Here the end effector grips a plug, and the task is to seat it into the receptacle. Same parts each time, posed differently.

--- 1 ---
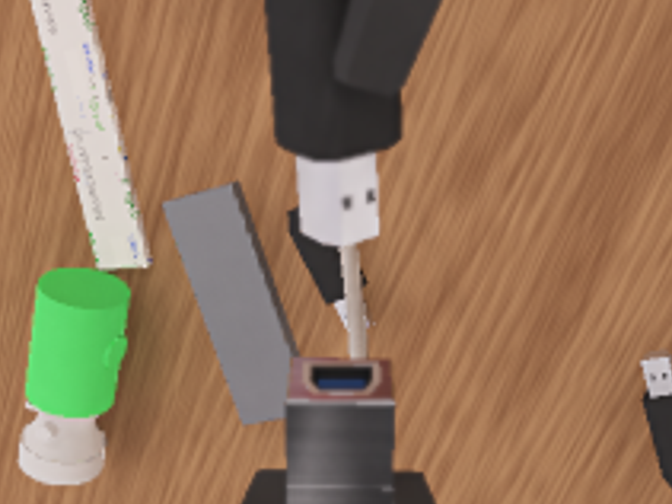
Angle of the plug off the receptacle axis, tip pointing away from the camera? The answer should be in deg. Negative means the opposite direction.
4

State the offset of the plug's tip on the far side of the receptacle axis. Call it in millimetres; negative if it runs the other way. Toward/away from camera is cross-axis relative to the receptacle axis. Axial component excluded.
-5.1

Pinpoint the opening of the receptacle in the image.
(341, 378)

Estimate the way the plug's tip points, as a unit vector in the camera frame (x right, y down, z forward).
[0.04, 0.89, 0.45]

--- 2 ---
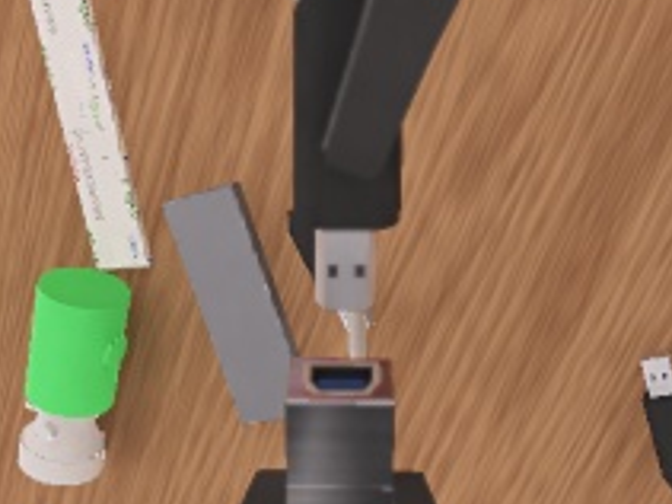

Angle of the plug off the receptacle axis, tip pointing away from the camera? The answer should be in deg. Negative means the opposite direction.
0

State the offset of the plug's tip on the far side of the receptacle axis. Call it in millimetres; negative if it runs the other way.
1.7

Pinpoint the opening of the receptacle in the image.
(341, 378)

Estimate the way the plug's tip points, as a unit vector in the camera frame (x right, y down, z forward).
[-0.03, 0.92, 0.38]

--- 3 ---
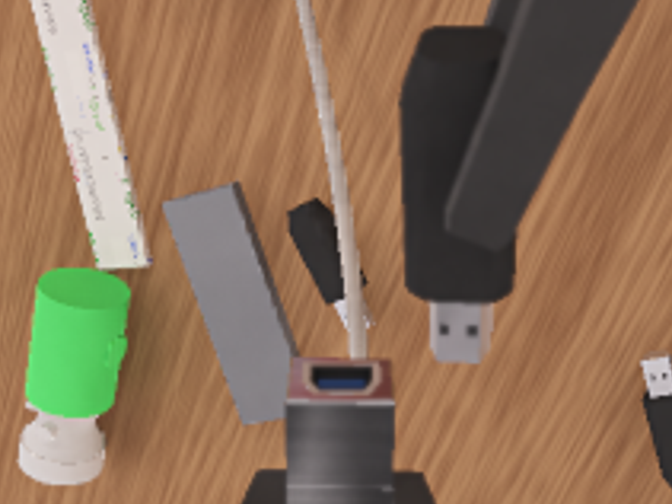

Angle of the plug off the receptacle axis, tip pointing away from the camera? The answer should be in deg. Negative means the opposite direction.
17

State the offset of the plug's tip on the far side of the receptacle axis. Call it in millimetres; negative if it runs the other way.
-2.0

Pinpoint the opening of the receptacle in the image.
(341, 378)

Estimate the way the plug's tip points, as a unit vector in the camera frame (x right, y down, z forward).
[0.04, 0.77, 0.63]

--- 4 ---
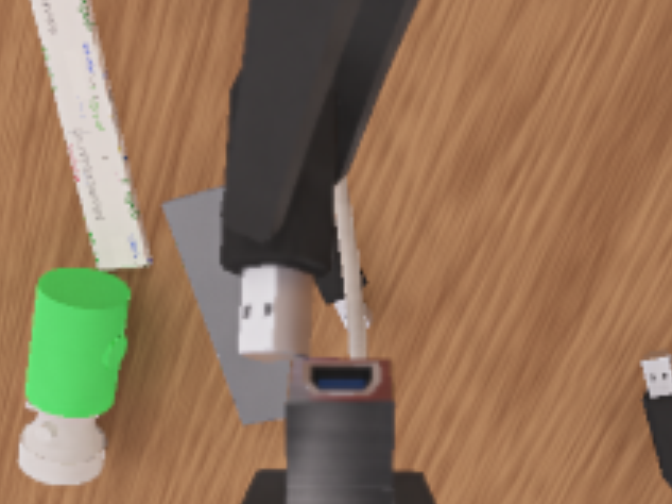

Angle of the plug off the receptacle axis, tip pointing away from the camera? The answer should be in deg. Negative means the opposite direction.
-34

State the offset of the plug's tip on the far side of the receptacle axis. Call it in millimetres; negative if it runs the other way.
0.8

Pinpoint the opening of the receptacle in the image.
(341, 378)

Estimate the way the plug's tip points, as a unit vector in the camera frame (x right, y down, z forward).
[-0.03, 0.98, -0.20]

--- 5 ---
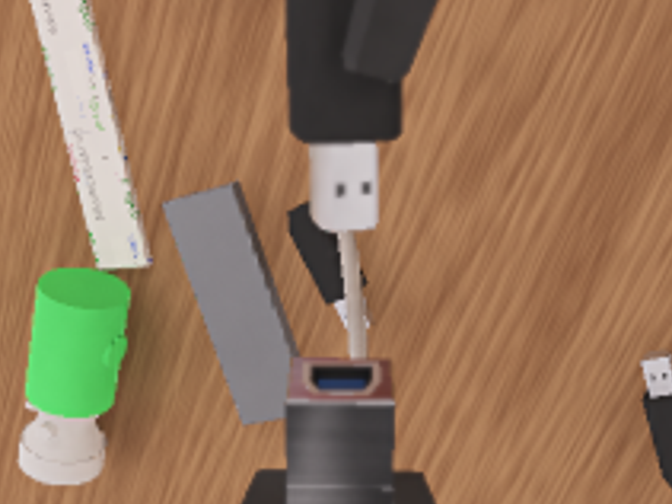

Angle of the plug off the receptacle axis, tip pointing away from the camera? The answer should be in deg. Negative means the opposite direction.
-3

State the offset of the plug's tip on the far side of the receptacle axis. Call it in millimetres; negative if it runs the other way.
3.6

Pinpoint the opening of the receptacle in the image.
(341, 378)

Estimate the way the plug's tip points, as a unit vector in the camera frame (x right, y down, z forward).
[0.01, 0.94, 0.33]

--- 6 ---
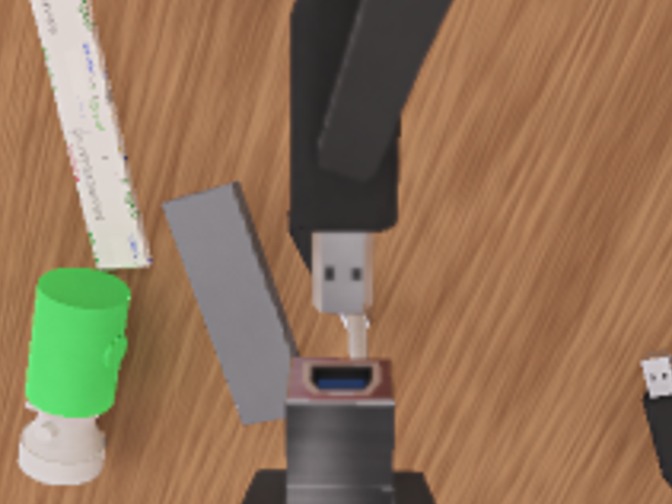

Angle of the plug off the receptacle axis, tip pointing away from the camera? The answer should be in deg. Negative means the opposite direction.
0

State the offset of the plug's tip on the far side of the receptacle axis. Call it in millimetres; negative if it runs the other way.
0.0

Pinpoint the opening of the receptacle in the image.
(341, 378)

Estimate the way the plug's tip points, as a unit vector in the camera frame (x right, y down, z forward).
[-0.03, 0.92, 0.38]

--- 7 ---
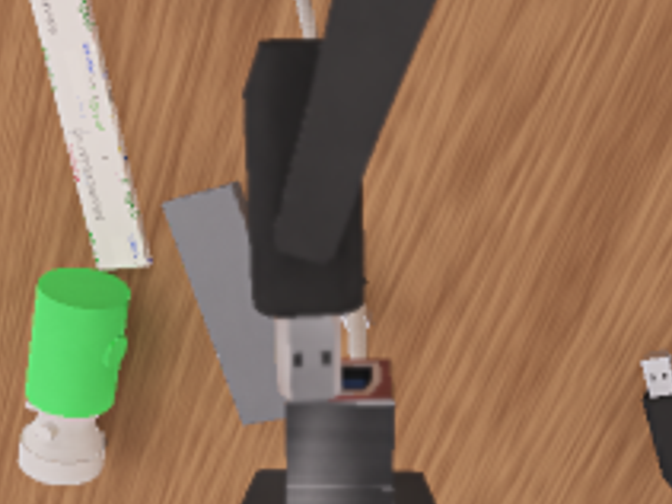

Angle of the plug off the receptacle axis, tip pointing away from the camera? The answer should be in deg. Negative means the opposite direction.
-4

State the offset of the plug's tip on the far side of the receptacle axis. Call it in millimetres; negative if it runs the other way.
-9.5

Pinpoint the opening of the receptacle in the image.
(341, 378)

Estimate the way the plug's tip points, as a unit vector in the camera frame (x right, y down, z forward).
[0.01, 0.95, 0.32]

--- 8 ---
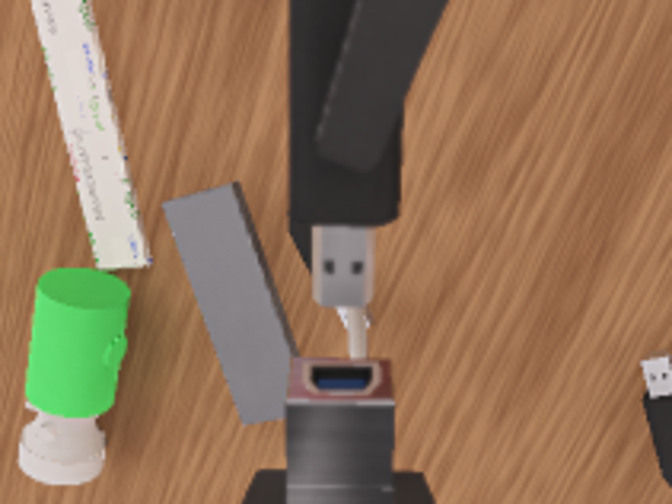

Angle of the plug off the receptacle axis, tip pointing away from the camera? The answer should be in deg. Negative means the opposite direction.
3

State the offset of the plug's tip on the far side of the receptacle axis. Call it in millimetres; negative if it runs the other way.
-4.0

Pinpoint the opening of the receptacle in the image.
(341, 378)

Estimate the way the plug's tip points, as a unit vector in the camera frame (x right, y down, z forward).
[-0.03, 0.90, 0.43]
